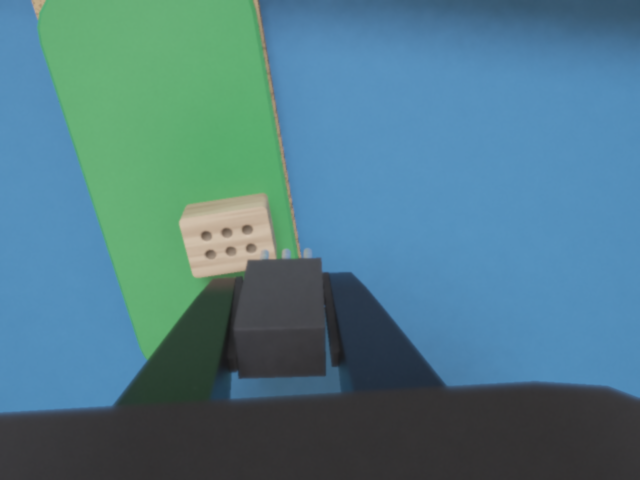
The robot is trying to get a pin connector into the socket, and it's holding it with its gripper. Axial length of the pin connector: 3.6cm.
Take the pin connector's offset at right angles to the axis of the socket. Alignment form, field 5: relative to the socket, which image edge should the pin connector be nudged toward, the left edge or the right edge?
Left edge
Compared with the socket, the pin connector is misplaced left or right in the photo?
Right
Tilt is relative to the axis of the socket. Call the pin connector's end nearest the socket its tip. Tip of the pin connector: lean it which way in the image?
Left
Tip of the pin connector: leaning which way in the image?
Right
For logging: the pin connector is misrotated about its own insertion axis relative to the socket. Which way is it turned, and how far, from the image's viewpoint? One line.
clockwise 7 degrees
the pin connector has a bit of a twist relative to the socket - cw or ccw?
cw
